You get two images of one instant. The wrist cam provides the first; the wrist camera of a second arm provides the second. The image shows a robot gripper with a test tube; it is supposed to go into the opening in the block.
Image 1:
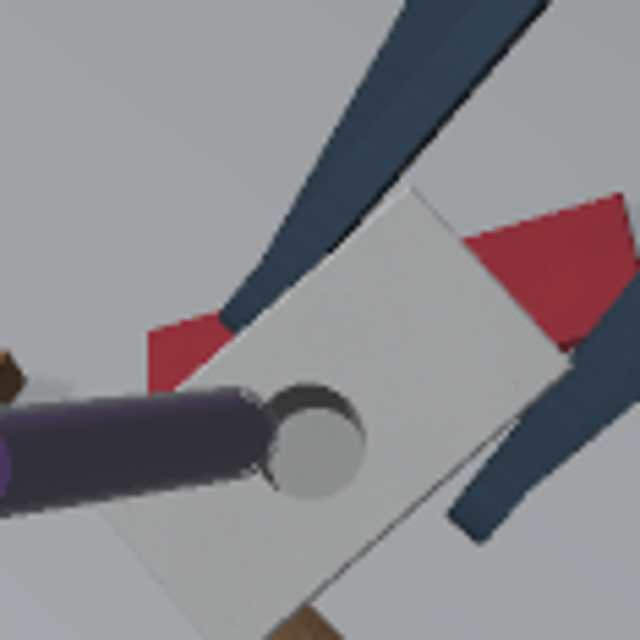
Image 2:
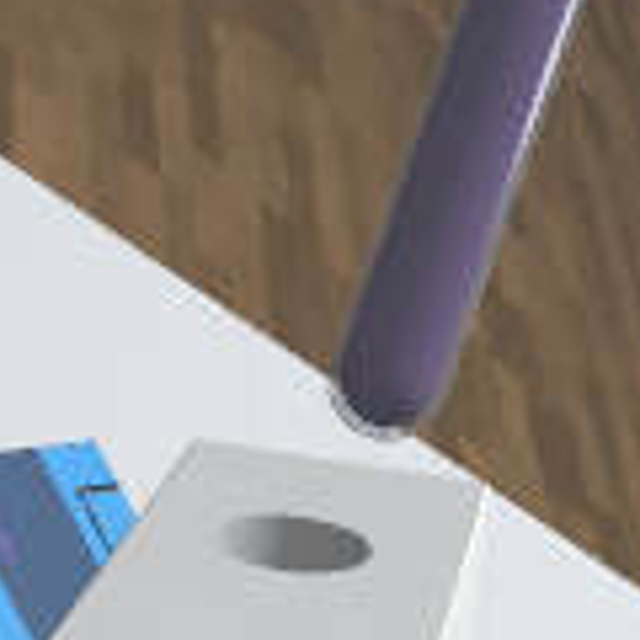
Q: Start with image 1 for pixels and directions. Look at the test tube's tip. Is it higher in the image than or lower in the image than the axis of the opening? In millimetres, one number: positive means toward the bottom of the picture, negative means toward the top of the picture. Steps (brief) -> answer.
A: Tip at [252, 430], opening at [308, 441]
Gap along the axis ≈ 7.5 mm
Pushed straight in, it lands at [256, 434]
Its miss has a component of 7.6 px toward the top of the picture
Scale that way ≈ 10.43 px/mm
Offset = 7.6 / 10.43 = 0.7 mm
Final answer: -0.7
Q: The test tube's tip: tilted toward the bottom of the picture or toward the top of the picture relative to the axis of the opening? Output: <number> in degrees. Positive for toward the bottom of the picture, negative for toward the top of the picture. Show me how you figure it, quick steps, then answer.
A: Tip at [252, 430]
30 mm back along its center line: [99, 449]
If it were straight, that would be at [235, 412]
The difference has a component of 35.0 px toward the bottom of the picture
At about 12.17 px/mm, that's 35.0 / 12.17 = 2.9 mm
Its tail end leans asin(2.9 / 30) = 6° that way, so its tip points toward the top of the picture
Final answer: -6
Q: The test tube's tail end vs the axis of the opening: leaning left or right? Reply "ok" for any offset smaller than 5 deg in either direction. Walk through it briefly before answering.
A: Tip at [252, 430]
30 mm back along its center line: [99, 449]
If it were straight, that would be at [235, 412]
The difference has a component of 138.7 px left
At about 11.85 px/mm, that's 138.7 / 11.85 = 11.7 mm
Its tail end leans asin(11.7 / 30) = 23° that way, so its tip points right
Final answer: Left
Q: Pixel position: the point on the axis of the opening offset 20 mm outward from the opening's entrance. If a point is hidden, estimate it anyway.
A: [303, 431]
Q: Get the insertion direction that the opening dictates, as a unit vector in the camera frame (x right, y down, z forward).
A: [0.13, 0.23, 0.96]
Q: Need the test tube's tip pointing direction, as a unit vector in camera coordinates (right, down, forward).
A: [0.51, 0.10, 0.85]
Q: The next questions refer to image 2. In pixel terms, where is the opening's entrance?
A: [292, 543]
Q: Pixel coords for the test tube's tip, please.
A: [367, 435]
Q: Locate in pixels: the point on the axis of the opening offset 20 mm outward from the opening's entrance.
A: [326, 267]
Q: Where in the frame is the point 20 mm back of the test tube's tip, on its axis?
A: [460, 173]
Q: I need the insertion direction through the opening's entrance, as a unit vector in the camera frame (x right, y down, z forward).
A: [-0.14, 0.97, 0.22]
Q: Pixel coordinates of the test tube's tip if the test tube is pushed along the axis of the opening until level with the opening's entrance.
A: [354, 535]
